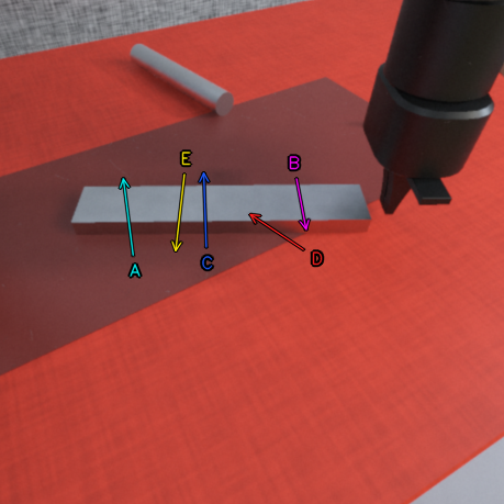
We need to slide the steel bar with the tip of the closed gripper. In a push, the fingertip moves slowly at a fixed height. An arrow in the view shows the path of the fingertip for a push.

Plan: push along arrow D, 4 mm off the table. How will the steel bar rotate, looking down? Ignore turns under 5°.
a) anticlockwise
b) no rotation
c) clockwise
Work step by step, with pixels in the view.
The push goes from (303, 249) to (250, 214).
In the view, it goes mostly left.
The center of mass is at (221, 208).
The push's line passes above the center of mass.
Pushing left, above the center of mass, turns it counterclockwise.
Answer: a
